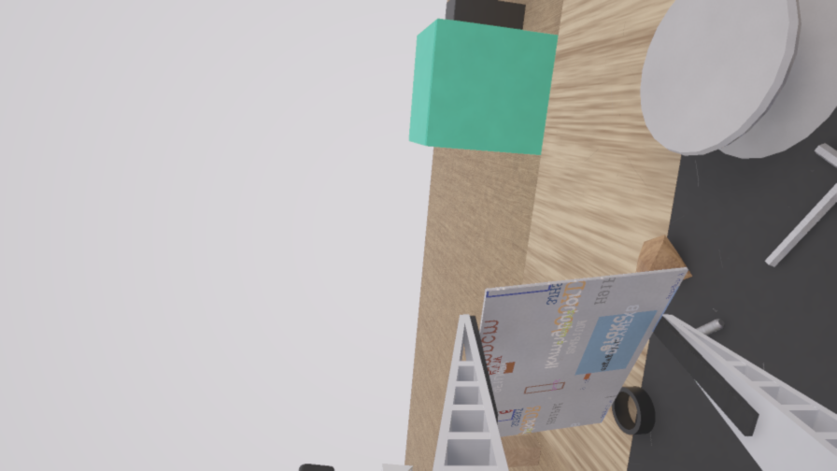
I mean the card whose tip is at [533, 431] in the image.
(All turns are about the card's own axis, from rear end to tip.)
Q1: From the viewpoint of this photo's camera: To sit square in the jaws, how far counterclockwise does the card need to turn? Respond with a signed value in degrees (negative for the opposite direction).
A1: -8
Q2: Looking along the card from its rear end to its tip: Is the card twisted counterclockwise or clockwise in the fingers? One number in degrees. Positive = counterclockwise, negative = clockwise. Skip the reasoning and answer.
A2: 8
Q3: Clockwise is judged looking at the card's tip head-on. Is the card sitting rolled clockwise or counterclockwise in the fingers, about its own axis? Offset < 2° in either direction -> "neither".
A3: clockwise
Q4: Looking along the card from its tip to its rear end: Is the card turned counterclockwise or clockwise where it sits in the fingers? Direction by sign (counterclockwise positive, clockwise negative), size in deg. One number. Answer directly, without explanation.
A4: -8
